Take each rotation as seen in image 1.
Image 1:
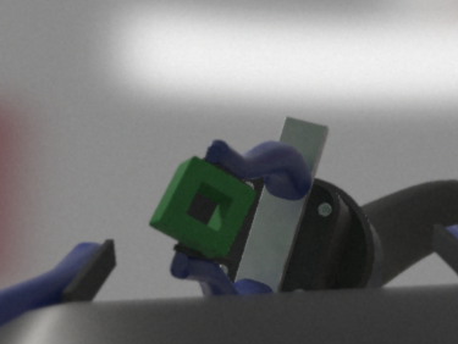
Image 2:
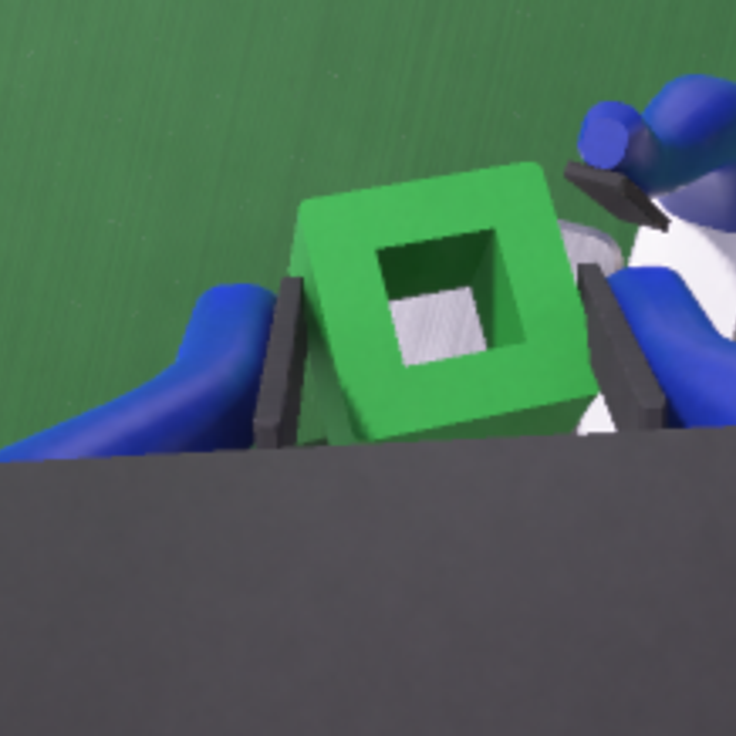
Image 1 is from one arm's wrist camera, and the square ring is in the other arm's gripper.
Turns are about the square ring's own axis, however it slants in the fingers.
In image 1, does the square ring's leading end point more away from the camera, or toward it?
Toward
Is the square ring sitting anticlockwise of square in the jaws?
No
